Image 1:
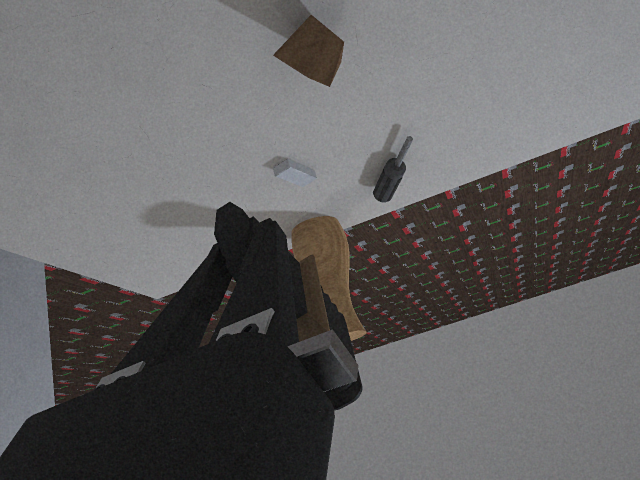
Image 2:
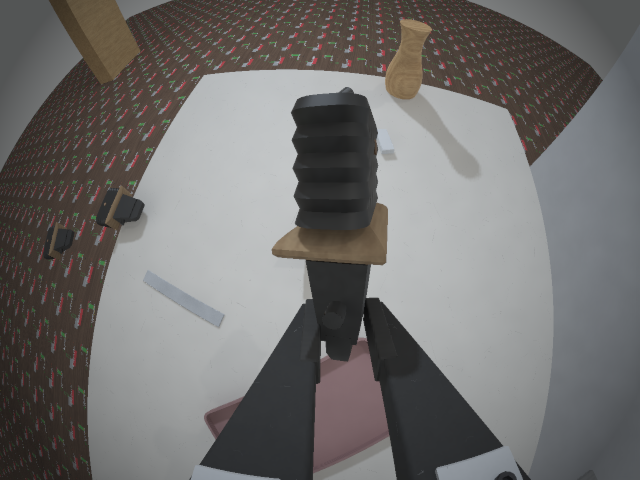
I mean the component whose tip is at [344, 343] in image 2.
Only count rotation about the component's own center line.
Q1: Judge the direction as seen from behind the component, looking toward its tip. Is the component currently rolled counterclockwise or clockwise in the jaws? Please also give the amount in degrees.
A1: Clockwise, 14 degrees
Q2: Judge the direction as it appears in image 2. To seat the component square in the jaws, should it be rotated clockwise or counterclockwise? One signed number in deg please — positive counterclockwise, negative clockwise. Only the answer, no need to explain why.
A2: 14
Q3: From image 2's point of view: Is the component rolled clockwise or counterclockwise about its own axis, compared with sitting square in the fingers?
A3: Clockwise
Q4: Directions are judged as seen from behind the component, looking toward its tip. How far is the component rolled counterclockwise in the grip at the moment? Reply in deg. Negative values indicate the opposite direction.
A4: -14
